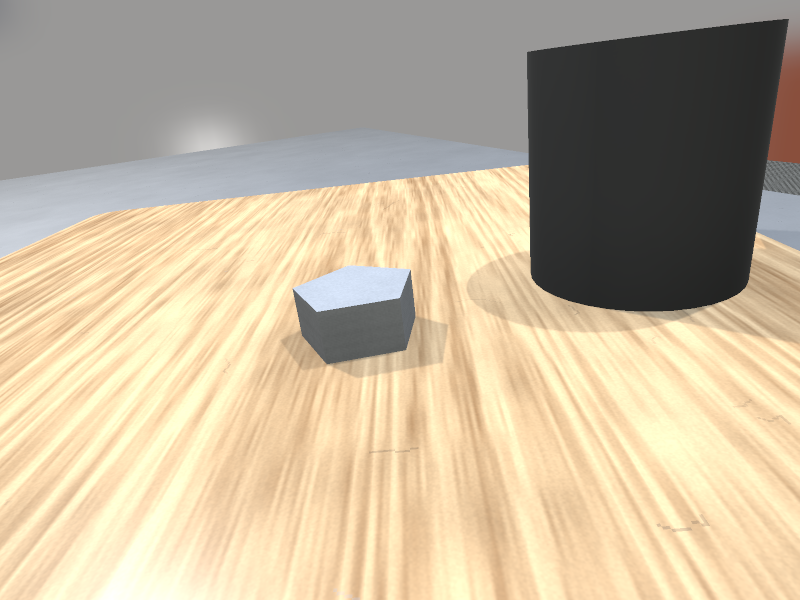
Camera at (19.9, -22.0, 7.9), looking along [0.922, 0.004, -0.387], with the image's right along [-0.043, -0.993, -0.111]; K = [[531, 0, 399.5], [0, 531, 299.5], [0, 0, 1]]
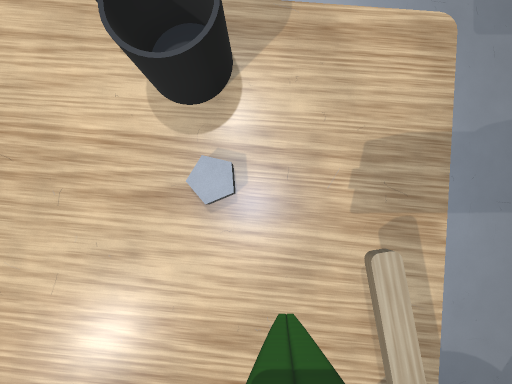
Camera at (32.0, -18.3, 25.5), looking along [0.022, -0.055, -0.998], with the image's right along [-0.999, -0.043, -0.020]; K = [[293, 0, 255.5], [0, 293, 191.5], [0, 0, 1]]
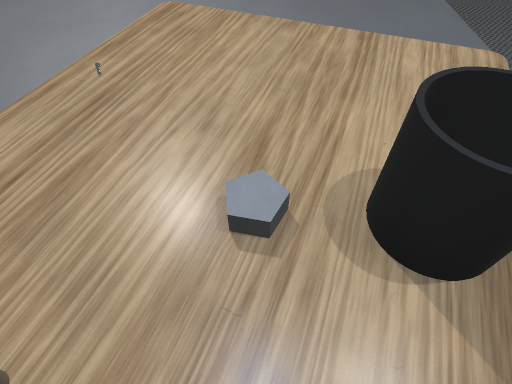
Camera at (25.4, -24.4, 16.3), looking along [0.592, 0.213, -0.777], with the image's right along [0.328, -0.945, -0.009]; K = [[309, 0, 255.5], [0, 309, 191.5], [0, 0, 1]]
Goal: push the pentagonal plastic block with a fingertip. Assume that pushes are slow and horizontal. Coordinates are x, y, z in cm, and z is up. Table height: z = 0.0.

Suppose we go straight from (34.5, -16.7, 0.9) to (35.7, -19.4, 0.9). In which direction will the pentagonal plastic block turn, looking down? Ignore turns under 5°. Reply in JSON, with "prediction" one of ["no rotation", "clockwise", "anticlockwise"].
{"prediction": "no rotation"}
